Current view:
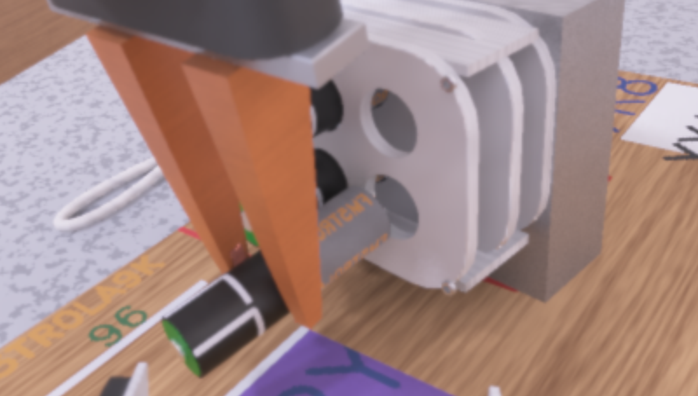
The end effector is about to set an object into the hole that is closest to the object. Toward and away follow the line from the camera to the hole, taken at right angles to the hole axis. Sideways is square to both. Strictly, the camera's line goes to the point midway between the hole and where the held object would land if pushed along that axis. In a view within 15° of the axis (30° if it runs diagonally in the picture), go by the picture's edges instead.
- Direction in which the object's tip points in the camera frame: [0.77, -0.47, 0.43]
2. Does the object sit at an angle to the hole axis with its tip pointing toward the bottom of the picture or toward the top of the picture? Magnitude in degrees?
3° up
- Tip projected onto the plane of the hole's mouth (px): (373, 209)
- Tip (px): (369, 212)
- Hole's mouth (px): (390, 207)
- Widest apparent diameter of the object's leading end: 65 px
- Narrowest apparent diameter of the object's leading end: 28 px
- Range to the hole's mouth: 22.9 cm
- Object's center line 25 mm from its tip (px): (302, 260)
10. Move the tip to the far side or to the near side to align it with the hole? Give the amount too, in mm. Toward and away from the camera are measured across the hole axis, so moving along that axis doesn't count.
7 mm to the near side
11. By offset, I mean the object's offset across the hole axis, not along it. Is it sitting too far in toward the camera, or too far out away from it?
Too far out away from it
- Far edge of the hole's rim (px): (372, 218)
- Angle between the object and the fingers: 90°
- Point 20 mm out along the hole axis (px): (341, 238)
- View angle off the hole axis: 51°
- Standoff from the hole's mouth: 2 mm
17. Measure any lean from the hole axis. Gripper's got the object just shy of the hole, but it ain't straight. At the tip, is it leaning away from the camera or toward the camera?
Toward
